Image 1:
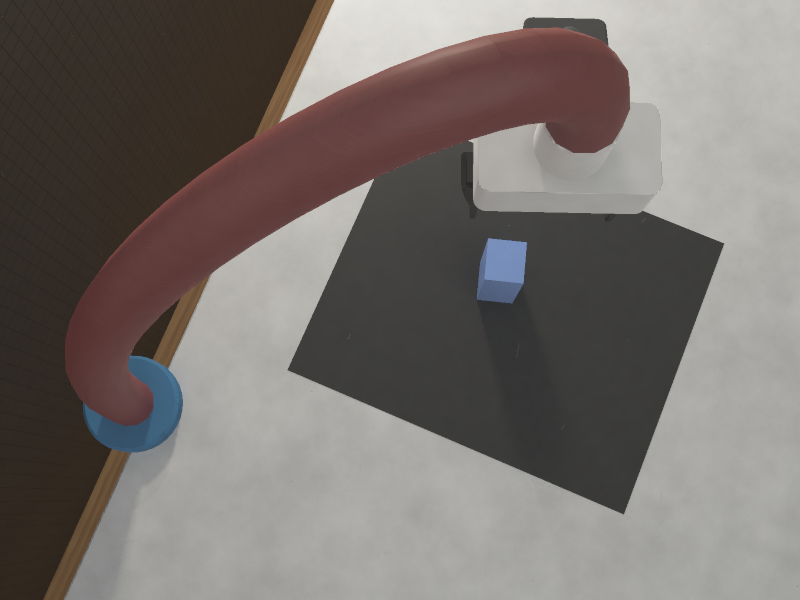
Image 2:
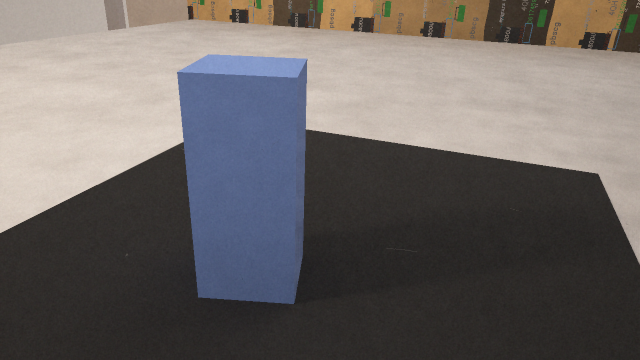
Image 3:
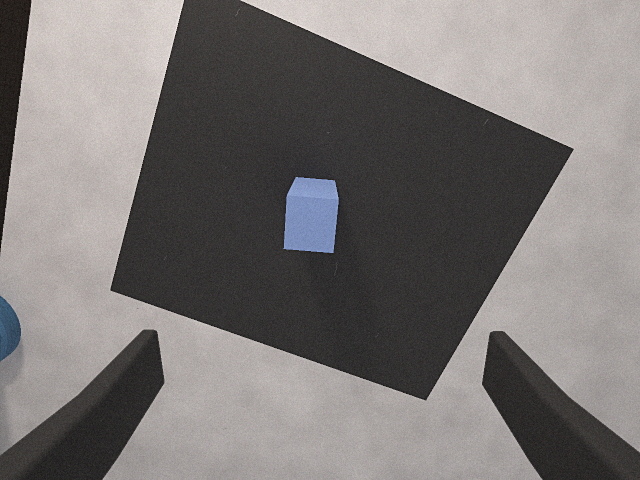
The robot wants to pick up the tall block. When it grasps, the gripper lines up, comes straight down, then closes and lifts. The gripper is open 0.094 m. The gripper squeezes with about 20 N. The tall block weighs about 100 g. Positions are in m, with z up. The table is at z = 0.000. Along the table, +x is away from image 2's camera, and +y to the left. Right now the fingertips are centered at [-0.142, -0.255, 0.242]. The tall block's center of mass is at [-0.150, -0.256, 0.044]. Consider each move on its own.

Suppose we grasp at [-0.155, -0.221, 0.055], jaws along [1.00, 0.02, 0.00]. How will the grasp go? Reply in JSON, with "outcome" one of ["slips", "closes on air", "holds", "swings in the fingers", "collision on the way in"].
{"outcome": "closes on air"}

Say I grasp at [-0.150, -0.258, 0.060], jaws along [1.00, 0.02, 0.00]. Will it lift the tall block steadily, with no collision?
Yes

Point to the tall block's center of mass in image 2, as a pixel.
[251, 180]

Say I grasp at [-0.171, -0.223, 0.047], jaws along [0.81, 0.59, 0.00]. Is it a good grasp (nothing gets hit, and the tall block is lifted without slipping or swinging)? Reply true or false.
false

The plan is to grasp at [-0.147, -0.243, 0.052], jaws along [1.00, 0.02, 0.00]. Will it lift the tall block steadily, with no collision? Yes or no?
Yes

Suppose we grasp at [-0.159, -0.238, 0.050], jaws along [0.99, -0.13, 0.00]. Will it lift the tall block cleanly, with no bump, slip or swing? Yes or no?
Yes
